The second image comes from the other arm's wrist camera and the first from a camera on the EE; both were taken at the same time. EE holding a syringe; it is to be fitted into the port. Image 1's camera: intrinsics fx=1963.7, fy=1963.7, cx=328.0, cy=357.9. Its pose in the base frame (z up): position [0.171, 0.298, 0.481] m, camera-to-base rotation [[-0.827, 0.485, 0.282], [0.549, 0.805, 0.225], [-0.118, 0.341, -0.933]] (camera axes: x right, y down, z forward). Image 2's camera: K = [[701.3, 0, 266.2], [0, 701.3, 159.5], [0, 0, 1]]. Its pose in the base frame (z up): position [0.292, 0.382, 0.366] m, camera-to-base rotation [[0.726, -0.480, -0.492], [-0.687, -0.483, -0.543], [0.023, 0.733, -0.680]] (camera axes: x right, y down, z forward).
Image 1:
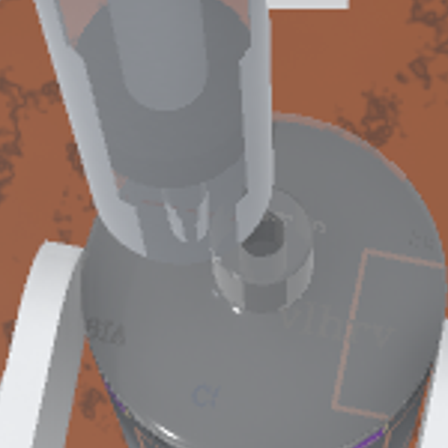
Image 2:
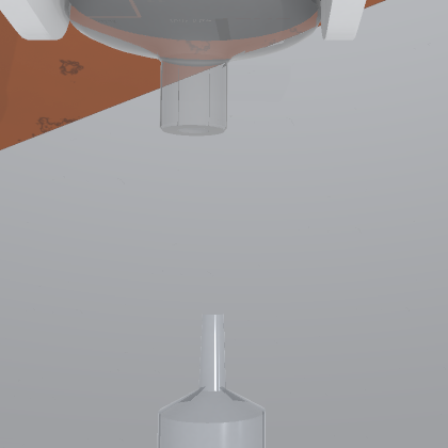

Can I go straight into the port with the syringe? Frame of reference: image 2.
Not yet. Shift the syringe 3 mm left and 10 mm away from the camera. Then guide it straight in.
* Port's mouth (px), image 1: (261, 233)
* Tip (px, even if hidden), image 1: (190, 227)
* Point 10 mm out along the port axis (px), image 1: (260, 202)
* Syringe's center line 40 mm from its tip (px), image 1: (162, 50)
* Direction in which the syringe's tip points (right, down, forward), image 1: [-0.02, 0.25, 0.97]
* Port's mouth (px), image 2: (193, 130)
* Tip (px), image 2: (213, 313)
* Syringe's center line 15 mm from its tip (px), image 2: (211, 422)
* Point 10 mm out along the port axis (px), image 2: (192, 191)
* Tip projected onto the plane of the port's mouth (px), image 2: (215, 119)
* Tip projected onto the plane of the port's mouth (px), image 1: (203, 312)
